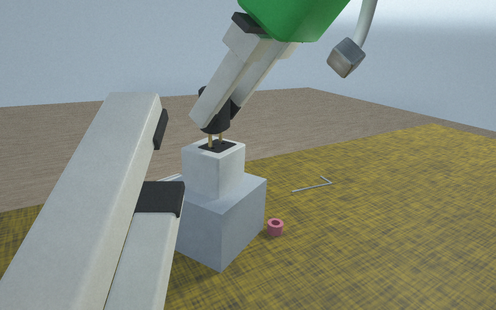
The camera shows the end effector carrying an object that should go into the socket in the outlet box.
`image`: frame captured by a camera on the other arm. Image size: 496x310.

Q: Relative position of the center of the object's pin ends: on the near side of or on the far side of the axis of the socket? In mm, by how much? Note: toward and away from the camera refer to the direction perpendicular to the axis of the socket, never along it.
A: Can't tell exactly from this view: probably between 11.0 mm to the near side and 3.0 mm to the far side. A closer look or another angle would help.
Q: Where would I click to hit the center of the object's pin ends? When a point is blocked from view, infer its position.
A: [215, 143]
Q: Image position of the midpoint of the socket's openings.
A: [217, 145]
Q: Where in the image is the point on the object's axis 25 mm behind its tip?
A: [215, 122]
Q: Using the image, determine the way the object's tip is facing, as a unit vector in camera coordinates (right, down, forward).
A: [-0.03, 0.91, 0.42]
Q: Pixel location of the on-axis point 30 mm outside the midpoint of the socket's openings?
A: [217, 119]
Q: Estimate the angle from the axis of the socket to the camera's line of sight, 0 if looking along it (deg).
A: 70 degrees
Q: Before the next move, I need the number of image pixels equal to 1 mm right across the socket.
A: 0.9
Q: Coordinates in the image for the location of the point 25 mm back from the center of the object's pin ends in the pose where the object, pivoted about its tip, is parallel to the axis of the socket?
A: [215, 122]
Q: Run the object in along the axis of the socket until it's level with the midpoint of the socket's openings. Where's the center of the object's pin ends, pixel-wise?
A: [215, 145]
